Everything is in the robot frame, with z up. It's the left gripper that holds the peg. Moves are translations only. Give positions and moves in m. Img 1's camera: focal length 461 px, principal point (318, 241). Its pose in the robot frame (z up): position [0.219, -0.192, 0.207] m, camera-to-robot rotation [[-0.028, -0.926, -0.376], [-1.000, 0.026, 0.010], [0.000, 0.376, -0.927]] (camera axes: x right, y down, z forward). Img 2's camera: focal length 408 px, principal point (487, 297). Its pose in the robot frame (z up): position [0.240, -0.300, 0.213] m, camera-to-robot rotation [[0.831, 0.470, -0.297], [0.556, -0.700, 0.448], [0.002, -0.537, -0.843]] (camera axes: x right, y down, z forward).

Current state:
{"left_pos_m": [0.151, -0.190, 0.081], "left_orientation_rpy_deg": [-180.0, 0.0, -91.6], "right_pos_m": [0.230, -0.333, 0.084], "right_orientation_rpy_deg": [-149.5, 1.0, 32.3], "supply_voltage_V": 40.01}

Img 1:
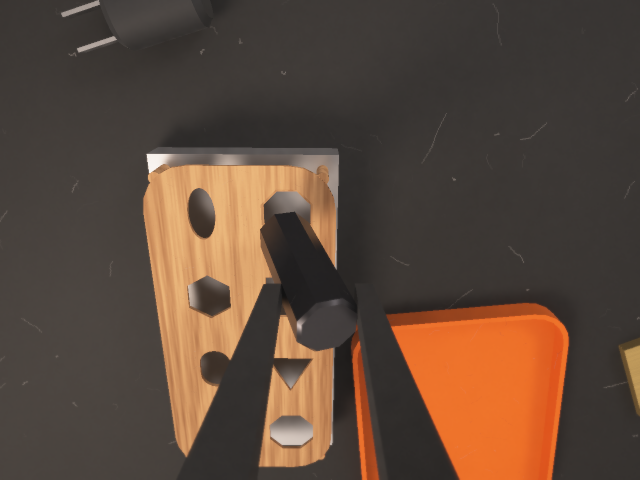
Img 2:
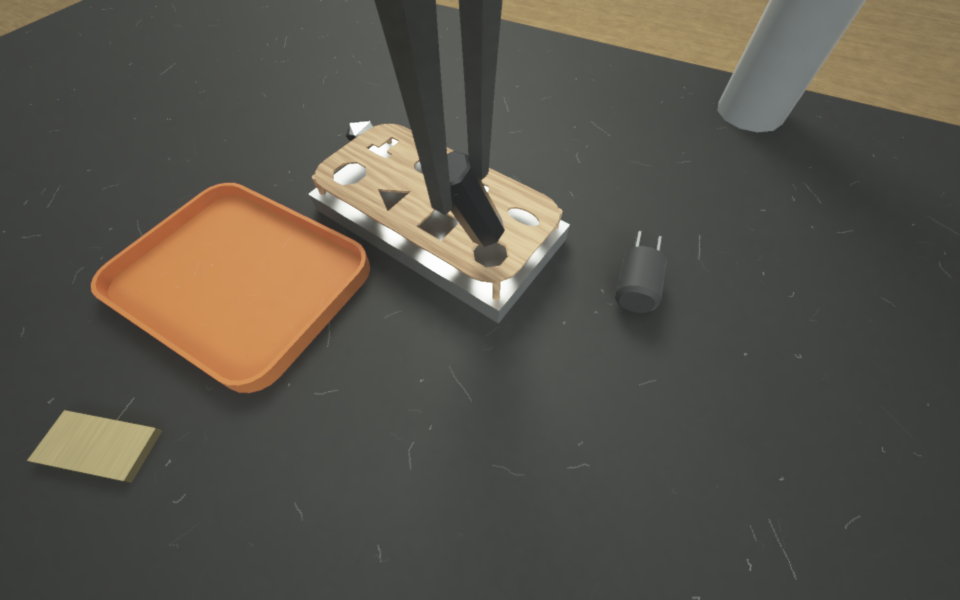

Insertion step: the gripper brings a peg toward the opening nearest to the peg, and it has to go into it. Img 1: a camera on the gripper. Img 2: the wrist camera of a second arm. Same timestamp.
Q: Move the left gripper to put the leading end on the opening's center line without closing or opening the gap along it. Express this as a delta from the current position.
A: [0.002, 0.000, 0.000]
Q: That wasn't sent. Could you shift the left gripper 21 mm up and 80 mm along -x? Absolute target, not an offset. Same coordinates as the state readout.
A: [0.071, -0.190, 0.102]
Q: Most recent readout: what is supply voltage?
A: 40.01 V
